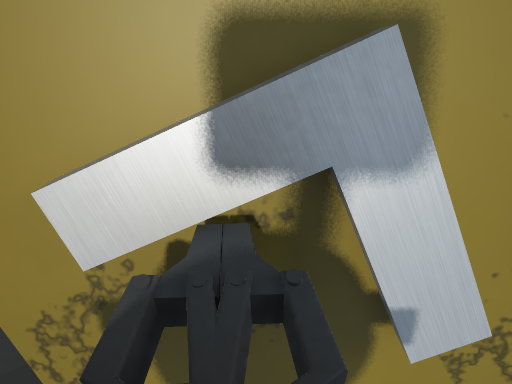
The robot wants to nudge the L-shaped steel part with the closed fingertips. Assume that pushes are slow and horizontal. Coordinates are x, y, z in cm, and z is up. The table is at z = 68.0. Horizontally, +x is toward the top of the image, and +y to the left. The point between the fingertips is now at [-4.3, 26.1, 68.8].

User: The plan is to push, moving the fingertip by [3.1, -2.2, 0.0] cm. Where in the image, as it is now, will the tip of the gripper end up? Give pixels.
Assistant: [296, 144]

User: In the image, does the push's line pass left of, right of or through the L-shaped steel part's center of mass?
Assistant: Left of it

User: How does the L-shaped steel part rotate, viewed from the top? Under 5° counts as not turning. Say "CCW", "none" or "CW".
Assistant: CW
